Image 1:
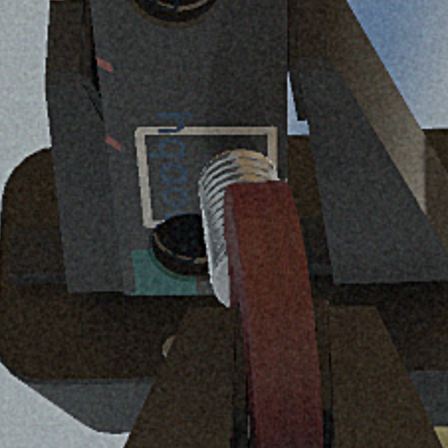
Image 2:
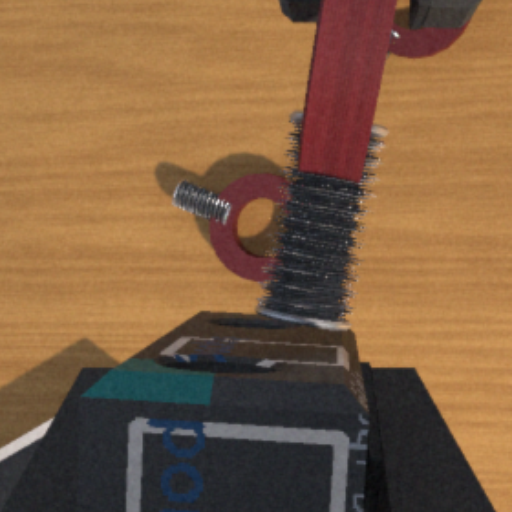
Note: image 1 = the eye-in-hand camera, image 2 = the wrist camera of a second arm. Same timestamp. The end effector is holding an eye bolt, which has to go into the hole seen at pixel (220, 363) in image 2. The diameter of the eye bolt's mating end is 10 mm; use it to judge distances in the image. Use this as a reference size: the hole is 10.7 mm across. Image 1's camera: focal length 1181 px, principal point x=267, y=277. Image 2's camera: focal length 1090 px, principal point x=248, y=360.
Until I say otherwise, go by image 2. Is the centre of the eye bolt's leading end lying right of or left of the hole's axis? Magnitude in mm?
right, 7 mm
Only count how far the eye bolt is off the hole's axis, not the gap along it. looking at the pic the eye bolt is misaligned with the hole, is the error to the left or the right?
to the right
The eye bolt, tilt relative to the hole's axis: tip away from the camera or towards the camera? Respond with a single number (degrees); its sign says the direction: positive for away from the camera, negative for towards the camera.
0.5
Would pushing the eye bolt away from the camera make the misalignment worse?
Yes
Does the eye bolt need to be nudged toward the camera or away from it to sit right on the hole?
Toward it
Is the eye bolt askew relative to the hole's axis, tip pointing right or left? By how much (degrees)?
left, 7.2 degrees
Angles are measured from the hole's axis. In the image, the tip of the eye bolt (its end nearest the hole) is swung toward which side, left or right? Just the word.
left
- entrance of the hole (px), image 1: x=191, y=248
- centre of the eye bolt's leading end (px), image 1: x=237, y=180
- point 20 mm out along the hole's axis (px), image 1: x=182, y=352
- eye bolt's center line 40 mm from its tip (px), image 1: x=279, y=414
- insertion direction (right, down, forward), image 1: [0.01, -0.64, 0.77]
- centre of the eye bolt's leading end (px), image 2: x=301, y=320
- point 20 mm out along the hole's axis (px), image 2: x=231, y=130
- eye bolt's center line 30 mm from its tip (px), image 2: x=360, y=10
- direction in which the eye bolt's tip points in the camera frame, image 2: [-0.18, 0.97, 0.14]
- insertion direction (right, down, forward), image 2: [-0.05, 0.99, 0.13]
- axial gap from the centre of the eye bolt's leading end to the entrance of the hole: 3 mm
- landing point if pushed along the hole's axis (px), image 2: x=300, y=350
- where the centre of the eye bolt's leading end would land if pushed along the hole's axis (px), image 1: x=238, y=166
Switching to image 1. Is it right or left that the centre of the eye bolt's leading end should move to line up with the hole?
left
